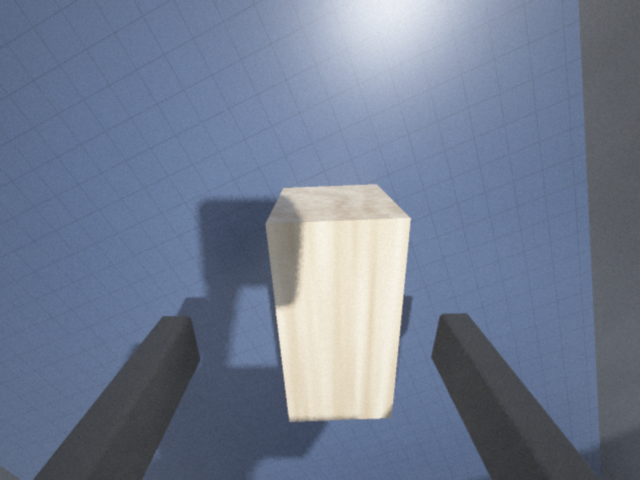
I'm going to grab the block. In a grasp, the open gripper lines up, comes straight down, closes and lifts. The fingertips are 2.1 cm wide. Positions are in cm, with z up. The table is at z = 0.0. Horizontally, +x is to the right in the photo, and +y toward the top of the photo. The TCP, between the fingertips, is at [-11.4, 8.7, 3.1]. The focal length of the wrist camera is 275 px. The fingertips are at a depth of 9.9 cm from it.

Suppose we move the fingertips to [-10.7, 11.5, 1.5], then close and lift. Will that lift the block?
Yes.

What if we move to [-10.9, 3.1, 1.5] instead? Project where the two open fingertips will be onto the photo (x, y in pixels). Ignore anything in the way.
[239, 404] and [412, 401]

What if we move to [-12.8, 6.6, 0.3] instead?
[199, 329] and [375, 327]

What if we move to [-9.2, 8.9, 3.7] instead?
[256, 343] and [506, 341]

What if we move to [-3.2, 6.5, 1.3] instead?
[405, 345] and [590, 343]

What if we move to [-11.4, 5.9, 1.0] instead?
[225, 353] and [406, 351]

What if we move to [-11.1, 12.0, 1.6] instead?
[207, 236] and [440, 235]

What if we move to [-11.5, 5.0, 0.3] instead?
[231, 354] and [399, 352]

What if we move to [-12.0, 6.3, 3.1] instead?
[192, 385] and [408, 383]
